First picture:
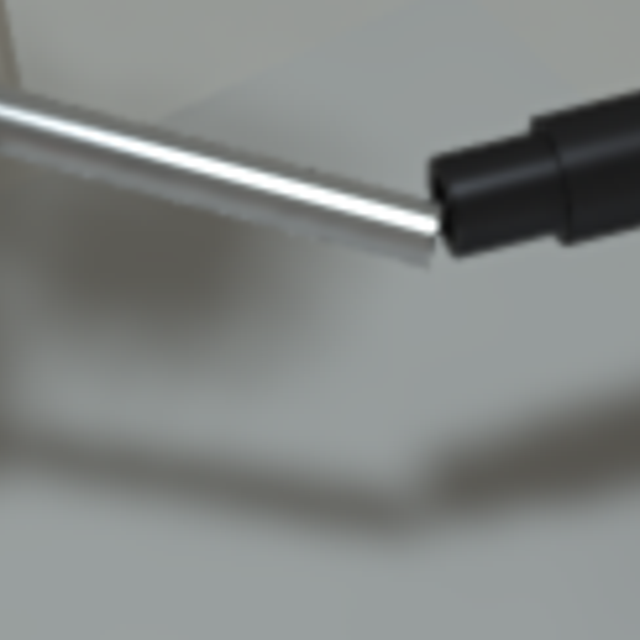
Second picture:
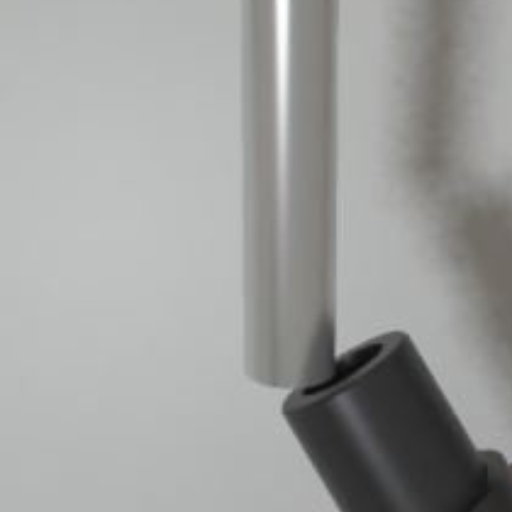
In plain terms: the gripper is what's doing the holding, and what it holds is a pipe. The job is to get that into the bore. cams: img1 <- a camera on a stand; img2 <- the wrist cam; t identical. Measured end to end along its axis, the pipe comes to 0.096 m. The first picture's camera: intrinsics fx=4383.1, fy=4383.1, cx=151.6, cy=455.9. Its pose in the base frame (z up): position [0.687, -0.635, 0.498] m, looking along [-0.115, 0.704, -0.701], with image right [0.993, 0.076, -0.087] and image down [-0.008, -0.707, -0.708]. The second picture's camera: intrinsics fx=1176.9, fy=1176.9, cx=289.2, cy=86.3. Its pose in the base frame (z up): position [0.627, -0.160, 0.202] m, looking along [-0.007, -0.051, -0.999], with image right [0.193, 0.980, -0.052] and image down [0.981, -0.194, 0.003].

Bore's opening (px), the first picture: (442, 208)
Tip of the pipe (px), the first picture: (435, 236)
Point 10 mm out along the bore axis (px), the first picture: (376, 225)
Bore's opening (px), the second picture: (342, 369)
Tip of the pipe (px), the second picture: (289, 368)
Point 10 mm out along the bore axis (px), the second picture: (293, 285)
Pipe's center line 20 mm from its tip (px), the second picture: (289, 181)
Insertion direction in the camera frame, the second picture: [0.51, 0.86, -0.02]
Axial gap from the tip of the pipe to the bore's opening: 2.7 mm
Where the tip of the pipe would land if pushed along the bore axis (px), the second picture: (303, 391)
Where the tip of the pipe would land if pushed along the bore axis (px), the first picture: (453, 231)
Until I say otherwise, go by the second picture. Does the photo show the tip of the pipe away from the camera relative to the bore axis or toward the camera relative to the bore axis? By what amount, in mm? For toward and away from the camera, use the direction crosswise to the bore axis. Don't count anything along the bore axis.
1.2 mm away
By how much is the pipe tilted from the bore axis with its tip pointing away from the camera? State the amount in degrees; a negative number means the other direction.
17.2
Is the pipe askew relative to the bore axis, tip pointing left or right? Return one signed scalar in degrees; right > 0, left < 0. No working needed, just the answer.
-28.6
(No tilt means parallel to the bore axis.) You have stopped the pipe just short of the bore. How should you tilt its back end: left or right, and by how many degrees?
Left, 28.6°
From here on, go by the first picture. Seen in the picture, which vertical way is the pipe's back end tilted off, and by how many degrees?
Up, 29.0°
